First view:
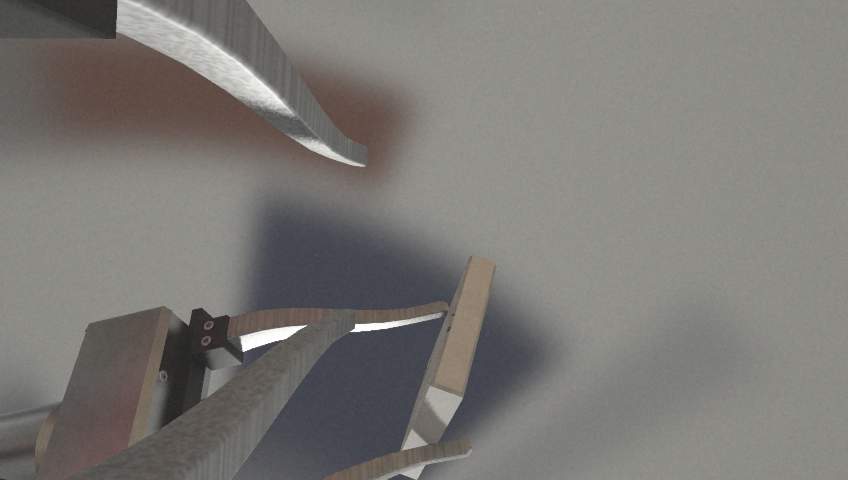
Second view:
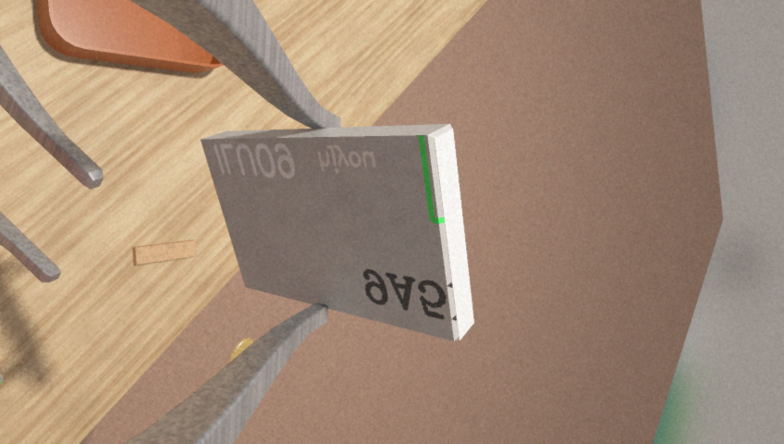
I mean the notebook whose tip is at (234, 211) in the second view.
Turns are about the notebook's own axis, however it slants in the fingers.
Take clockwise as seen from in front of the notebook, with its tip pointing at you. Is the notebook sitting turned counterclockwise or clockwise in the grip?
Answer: clockwise

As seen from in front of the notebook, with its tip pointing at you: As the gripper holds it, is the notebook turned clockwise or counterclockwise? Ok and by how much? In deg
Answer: clockwise, 22.9°

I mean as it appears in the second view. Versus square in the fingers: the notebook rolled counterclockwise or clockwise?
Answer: counterclockwise

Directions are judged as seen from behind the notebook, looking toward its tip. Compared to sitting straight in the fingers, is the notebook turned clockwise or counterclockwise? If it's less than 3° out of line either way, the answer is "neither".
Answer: counterclockwise
